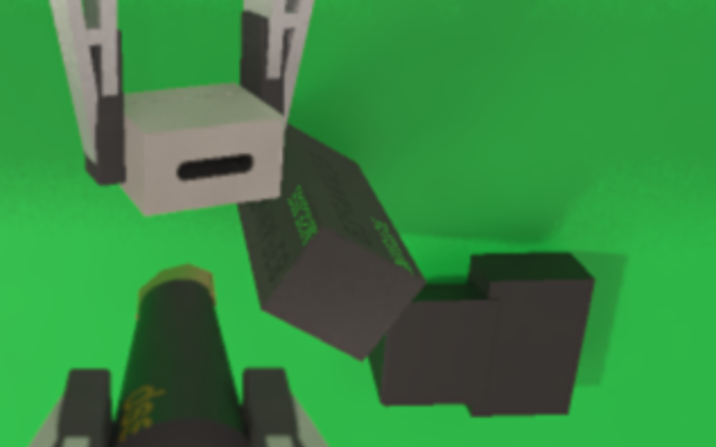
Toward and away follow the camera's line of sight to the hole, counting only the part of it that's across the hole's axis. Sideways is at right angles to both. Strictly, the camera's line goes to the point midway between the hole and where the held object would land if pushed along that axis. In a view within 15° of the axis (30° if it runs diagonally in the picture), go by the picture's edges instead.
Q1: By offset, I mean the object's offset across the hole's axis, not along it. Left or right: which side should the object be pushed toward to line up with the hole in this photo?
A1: right
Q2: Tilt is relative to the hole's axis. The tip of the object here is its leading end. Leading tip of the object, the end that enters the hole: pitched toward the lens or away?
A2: Away
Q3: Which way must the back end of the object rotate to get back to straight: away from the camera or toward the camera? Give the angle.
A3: Away from the camera, 18.4°
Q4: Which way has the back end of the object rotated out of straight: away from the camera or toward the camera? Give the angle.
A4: Toward the camera, 18.4°
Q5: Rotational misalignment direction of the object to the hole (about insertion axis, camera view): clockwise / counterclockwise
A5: counterclockwise
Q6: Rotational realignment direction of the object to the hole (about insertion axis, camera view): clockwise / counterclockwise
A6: clockwise
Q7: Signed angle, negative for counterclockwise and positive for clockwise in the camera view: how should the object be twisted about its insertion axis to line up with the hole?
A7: 14.5°
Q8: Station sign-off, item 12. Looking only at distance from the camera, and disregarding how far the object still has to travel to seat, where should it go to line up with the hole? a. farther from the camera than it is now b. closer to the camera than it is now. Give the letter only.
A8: b
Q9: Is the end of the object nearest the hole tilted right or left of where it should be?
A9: right
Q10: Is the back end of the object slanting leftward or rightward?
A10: It slants leftward.
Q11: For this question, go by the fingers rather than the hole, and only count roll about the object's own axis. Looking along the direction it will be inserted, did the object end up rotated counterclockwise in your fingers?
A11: Yes
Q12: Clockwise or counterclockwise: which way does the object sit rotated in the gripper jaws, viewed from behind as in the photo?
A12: Counterclockwise
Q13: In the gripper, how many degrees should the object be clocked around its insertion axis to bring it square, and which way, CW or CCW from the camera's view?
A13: 14.5° CW
